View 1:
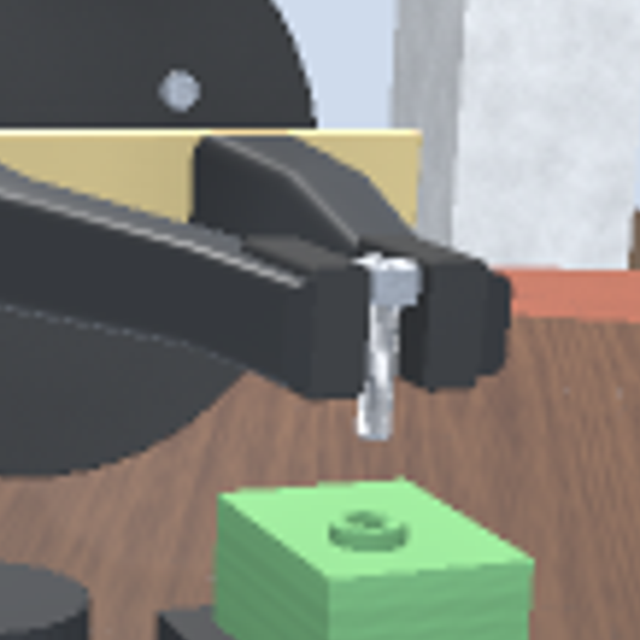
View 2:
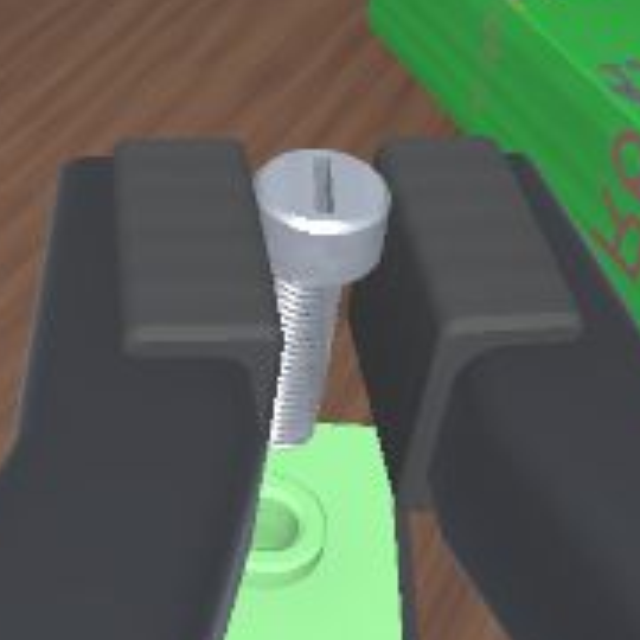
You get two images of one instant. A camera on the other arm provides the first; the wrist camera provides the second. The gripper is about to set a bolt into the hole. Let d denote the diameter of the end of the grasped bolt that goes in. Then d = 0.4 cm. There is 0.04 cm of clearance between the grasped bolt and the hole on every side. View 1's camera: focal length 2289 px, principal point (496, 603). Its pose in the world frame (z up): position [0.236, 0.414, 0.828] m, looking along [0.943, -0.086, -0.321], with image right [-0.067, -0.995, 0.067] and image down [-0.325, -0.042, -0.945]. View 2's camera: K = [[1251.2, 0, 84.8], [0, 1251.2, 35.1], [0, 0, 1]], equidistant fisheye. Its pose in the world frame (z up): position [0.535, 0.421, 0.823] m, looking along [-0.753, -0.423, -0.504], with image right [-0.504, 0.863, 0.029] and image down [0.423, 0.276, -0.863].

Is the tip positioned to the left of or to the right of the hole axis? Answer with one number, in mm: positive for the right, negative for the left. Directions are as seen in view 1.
0

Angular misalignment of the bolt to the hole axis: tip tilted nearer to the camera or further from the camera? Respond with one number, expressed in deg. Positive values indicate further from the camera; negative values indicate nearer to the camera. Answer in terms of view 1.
0.3
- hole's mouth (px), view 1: (368, 519)
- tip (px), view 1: (372, 435)
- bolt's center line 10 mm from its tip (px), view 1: (379, 347)
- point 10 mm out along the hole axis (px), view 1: (372, 432)
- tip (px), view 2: (283, 428)
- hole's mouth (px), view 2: (265, 518)
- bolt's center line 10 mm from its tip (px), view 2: (303, 312)
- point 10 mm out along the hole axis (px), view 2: (285, 422)
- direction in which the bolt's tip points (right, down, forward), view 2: [-0.01, 0.87, 0.49]
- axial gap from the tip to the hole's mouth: 10 mm
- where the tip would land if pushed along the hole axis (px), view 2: (264, 520)
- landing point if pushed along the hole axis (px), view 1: (368, 519)

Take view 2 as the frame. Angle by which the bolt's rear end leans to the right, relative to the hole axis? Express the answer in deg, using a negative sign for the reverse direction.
-1.1
